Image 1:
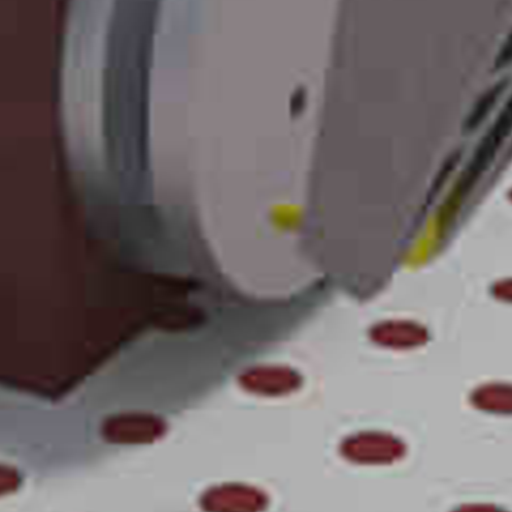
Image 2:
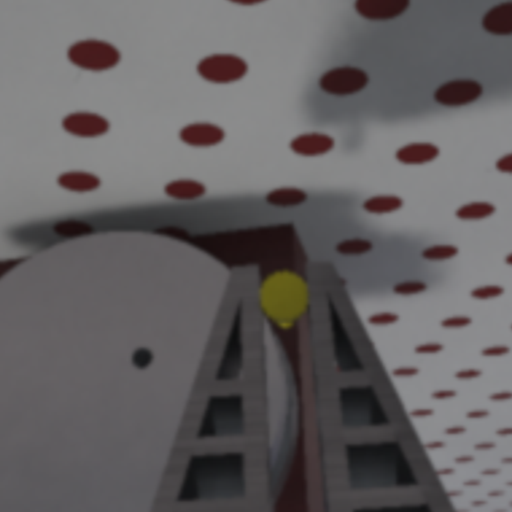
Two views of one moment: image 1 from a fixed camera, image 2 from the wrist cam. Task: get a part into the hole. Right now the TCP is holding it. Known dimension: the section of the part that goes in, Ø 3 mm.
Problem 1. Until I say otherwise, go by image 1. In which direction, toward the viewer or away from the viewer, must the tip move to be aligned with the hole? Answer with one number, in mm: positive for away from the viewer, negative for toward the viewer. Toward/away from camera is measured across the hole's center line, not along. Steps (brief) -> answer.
Image 1: tip at [277, 216], hole at [297, 103]
Image 2: tip at [285, 318], hole at [142, 358]
Let g be the gap along the axis, d the offset away from image 1's camera, and s the offset downward in image 1
s ≈ 12.5 mm
In image 1 it looks 0.8 mm out along the axis: 0.9 g + 0.43 d - 0.01 s = 0.8
In image 2 it looks -11.3 mm out along the axis: 0.45 g + 0.83 d + 0.32 s = -11.3
Solving: g = 13.3 mm, d = -25.6 mm
Final answer: 25.6

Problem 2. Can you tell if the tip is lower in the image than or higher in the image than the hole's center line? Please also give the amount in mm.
12.5 mm lower

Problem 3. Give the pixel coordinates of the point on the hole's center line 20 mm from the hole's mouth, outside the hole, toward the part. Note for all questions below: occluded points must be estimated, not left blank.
[453, 140]

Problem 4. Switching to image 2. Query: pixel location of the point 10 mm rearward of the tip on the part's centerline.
[284, 306]

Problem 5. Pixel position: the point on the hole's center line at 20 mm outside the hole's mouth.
[102, 317]

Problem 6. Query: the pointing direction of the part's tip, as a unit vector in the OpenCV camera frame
[0.00, 0.12, 0.99]

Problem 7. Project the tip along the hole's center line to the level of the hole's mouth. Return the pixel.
[300, 344]

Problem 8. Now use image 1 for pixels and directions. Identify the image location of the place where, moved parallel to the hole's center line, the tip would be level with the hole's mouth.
[172, 189]
